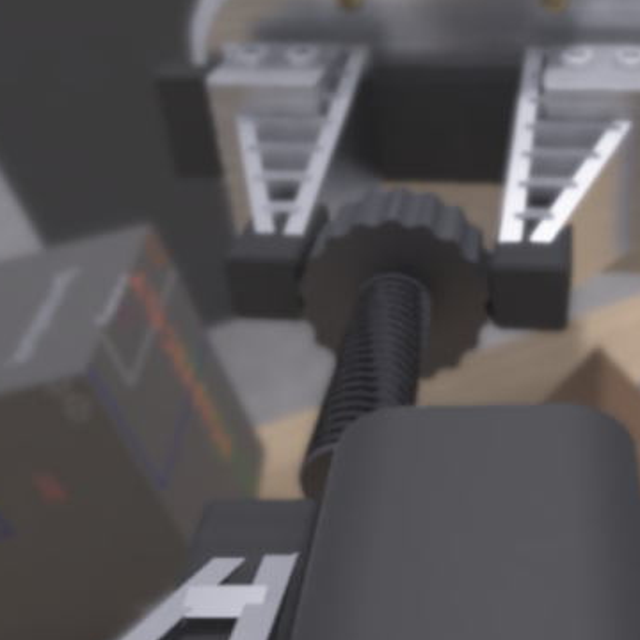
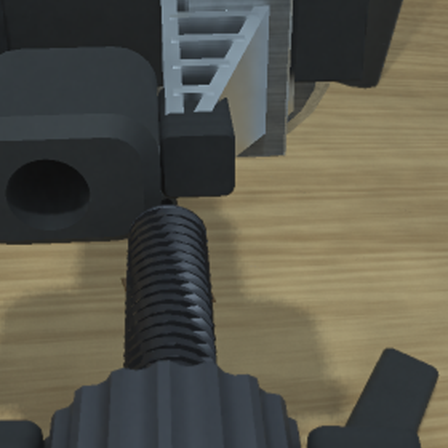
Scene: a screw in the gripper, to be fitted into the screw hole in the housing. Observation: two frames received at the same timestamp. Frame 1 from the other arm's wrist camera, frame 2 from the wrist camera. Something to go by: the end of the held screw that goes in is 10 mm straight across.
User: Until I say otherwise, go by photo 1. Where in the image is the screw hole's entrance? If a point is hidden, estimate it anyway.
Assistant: (502, 472)
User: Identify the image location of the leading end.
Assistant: (349, 486)
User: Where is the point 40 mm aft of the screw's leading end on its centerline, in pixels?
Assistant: (403, 270)
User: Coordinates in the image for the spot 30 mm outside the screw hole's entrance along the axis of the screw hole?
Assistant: (507, 273)
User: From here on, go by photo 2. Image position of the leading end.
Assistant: (167, 233)
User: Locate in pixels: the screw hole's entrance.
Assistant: (48, 195)
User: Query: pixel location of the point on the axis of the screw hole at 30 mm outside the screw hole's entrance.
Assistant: (16, 365)
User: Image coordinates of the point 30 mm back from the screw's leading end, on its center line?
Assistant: (172, 434)
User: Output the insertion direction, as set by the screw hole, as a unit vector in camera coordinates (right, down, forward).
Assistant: [-0.07, -0.49, 0.87]
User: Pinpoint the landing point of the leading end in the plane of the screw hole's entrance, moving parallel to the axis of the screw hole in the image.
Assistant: (166, 221)
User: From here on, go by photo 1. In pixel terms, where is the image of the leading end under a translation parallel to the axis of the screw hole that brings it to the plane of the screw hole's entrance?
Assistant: (344, 509)
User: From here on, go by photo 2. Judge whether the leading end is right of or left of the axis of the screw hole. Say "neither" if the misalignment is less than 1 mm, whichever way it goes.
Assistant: Right
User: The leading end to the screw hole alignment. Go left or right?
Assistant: Left
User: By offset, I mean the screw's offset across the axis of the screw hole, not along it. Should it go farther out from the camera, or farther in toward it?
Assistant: Farther in toward the camera, 3 mm.
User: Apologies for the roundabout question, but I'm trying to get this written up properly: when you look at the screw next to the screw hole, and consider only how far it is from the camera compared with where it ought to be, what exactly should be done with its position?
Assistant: Move it closer to the camera
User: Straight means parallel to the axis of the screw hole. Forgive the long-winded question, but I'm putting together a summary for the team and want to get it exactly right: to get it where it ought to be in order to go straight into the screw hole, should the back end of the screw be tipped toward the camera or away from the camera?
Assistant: Toward
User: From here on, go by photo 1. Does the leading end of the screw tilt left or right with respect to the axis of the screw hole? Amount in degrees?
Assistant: Left, 1°
